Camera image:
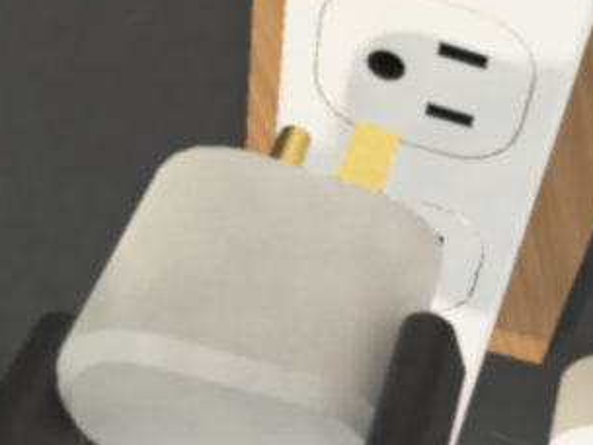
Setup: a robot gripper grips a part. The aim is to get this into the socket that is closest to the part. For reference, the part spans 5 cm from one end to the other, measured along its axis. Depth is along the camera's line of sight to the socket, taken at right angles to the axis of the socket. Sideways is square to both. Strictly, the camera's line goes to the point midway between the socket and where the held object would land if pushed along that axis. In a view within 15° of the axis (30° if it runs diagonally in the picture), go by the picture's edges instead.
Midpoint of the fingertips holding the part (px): (257, 342)
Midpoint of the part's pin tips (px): (336, 147)
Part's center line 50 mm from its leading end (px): (222, 435)
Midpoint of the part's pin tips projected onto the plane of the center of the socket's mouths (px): (365, 80)
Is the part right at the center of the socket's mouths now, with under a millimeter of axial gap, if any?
No
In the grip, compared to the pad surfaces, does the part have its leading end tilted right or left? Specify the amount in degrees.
Right, 1°
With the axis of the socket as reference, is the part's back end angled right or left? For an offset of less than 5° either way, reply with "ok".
ok
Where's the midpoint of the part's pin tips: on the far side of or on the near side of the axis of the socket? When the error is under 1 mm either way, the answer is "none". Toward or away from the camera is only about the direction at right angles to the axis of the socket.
Far side
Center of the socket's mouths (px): (423, 76)
